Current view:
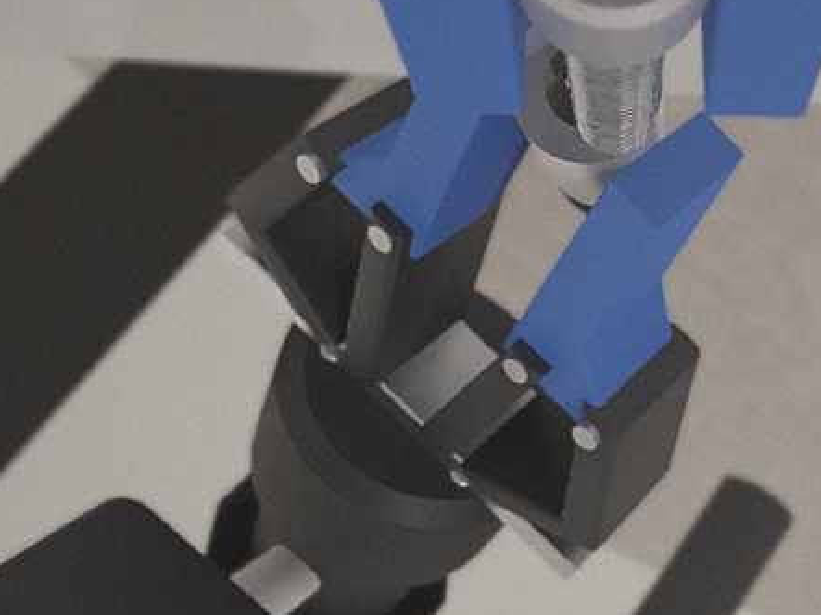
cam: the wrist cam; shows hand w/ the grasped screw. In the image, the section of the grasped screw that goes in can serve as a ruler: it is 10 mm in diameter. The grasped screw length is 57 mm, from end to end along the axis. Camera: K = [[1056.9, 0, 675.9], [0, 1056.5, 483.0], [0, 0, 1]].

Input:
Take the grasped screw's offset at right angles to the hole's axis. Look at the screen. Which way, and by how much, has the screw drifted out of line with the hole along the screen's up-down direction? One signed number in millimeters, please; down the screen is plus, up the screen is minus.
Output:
+4.2 mm
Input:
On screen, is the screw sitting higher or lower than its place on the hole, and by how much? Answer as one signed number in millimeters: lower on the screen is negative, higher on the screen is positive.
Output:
-4.2 mm
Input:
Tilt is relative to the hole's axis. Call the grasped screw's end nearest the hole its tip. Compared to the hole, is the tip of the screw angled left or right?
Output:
Left.
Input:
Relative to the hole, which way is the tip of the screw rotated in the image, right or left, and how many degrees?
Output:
Left, 3 degrees
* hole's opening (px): (585, 85)
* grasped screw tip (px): (614, 114)
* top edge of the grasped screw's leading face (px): (614, 73)
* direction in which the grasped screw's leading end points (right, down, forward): [-0.06, -0.10, 0.99]
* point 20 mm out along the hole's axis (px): (568, 32)
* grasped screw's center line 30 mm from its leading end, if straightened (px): (595, 35)
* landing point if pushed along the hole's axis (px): (616, 120)
